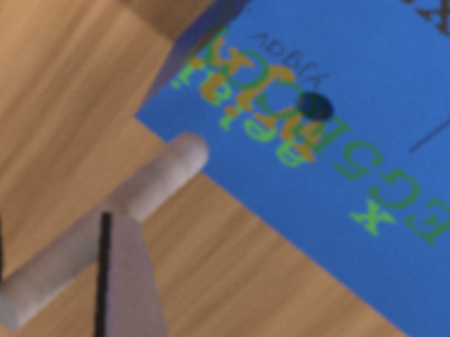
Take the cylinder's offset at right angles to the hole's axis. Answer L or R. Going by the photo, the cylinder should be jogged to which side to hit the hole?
R

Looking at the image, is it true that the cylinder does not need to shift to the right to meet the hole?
No

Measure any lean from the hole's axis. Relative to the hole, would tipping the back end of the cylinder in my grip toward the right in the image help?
Yes
